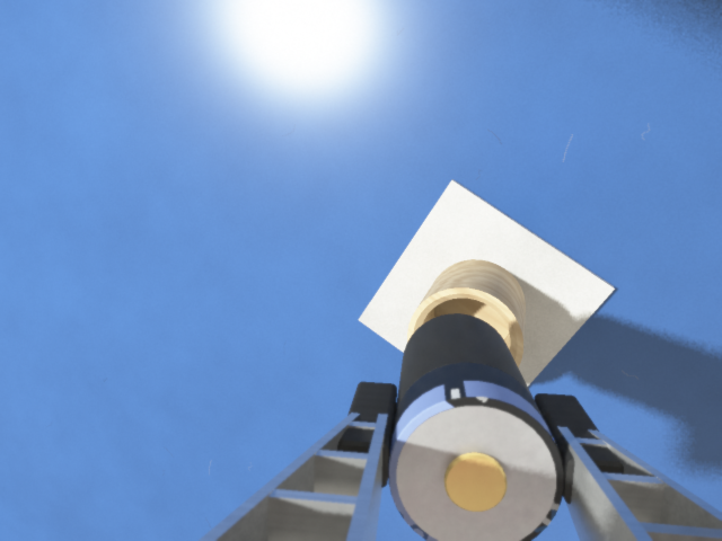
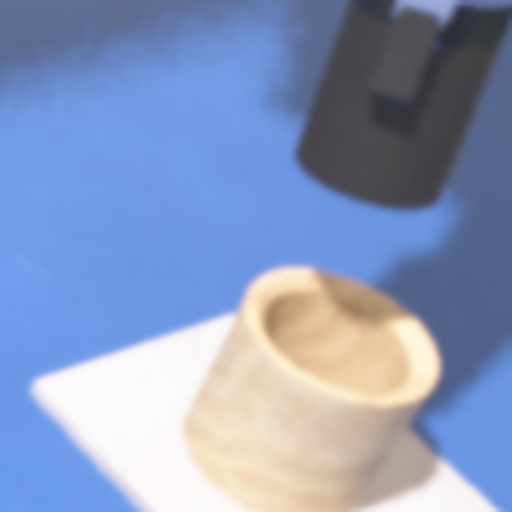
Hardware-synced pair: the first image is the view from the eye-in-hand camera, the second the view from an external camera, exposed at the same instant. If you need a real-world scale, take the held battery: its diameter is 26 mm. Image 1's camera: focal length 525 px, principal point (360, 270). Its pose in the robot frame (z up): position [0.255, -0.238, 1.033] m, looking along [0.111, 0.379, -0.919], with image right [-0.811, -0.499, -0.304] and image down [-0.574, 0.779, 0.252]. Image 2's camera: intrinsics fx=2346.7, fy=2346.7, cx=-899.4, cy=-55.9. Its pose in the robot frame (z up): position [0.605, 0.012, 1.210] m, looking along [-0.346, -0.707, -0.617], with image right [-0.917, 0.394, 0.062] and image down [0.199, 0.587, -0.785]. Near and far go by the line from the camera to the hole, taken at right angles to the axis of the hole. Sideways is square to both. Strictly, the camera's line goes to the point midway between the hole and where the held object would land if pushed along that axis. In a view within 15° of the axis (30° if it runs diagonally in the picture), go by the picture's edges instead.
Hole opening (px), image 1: (463, 342)
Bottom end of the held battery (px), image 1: (455, 365)
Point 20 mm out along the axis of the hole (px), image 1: (454, 370)
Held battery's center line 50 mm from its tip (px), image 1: (474, 479)
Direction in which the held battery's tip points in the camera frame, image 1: [0.12, -0.17, 0.98]
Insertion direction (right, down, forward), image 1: [0.30, -0.25, 0.92]
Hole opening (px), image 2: (340, 334)
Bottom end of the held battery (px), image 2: (366, 175)
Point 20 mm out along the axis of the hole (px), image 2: (380, 264)
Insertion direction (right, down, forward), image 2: [-0.06, 0.78, 0.62]
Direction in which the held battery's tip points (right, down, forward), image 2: [-0.09, 0.89, 0.44]
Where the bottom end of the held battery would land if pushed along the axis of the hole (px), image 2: (294, 306)
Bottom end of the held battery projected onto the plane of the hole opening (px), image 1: (472, 315)

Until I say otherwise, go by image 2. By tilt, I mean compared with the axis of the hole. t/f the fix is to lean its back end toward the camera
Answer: true

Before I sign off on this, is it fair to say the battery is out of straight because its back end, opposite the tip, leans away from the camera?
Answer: Yes

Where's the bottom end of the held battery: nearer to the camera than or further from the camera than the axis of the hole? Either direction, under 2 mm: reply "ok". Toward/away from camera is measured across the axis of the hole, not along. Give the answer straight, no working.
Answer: ok

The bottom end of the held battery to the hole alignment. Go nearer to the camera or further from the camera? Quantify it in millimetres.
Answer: Nearer, 1.5 mm

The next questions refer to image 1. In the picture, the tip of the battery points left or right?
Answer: left

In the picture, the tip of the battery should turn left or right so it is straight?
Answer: right
